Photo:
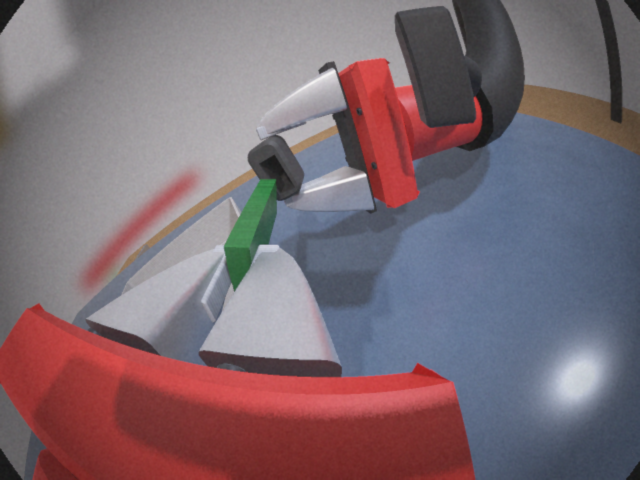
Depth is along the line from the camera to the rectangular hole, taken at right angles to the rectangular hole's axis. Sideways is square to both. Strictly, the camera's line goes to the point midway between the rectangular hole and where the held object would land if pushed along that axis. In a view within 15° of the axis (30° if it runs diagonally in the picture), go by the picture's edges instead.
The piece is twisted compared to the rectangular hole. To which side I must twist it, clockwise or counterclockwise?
Counterclockwise
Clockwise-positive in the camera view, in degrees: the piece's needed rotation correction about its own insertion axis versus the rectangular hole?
-31°
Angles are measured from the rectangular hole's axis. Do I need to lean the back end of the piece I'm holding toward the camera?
No.
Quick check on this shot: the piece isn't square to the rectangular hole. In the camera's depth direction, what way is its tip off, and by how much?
Away from the camera, 2°
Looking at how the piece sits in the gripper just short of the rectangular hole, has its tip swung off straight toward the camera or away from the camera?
Its tip has swung 2° away from the camera.
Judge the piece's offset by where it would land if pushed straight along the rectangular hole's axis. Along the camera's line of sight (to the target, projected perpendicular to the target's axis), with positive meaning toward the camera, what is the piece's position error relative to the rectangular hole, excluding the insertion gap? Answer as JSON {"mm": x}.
{"mm": -12.6}
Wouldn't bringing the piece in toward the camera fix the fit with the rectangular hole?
Yes
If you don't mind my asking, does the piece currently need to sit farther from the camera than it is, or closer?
closer
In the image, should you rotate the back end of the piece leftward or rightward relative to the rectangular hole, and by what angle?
Leftward, 2°
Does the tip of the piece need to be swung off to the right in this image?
Yes.
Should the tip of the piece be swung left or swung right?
It should be swung right.
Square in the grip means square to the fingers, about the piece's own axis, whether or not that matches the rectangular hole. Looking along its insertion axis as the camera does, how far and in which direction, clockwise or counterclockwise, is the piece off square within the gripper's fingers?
It's 5° clockwise off square in the fingers.
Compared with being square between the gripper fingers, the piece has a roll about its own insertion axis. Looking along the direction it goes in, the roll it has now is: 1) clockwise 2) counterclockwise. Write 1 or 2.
1
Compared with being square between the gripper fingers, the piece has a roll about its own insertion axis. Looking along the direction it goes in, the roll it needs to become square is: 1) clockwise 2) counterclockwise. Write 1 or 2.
2
